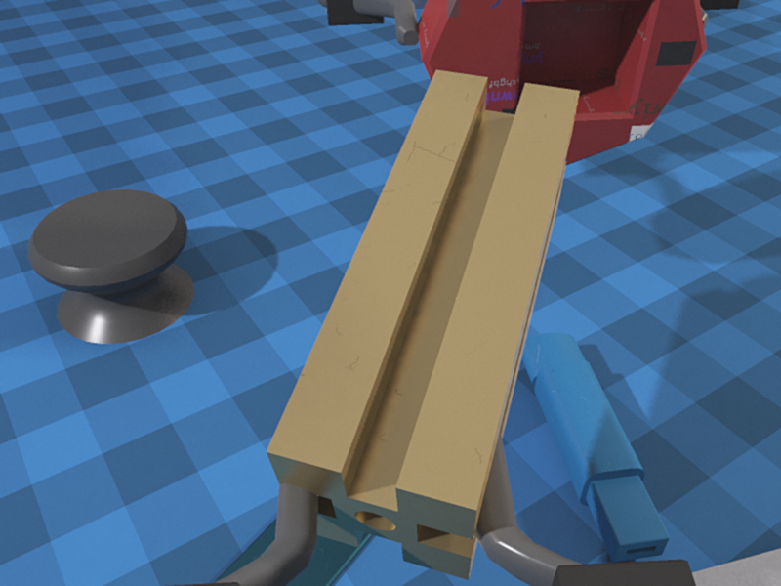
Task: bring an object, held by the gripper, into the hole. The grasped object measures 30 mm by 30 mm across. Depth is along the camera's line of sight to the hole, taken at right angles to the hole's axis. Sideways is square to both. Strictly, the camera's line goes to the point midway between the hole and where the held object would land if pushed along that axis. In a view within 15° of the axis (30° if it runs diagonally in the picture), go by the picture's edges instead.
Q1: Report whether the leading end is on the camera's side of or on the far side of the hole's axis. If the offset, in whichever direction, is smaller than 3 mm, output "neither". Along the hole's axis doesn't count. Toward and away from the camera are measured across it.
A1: Camera's side

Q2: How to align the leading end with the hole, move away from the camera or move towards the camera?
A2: Away

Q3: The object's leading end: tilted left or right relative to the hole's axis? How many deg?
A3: Right, 21°

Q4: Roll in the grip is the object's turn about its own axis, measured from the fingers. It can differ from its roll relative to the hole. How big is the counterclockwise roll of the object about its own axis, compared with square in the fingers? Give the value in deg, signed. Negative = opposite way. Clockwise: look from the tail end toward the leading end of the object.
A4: 1

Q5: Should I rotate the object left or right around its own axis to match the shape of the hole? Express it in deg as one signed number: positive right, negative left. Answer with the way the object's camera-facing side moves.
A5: 0

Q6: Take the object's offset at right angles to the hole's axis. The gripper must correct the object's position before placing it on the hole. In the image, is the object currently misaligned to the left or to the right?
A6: To the left
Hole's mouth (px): (581, 63)
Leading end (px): (501, 136)
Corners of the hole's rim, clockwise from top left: (527, 7), (654, 2), (629, 114), (516, 119)
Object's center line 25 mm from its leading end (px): (475, 215)
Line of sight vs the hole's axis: 31°
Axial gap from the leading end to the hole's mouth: 33.7 mm
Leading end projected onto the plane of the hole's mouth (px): (482, 65)
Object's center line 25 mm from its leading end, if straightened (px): (519, 205)
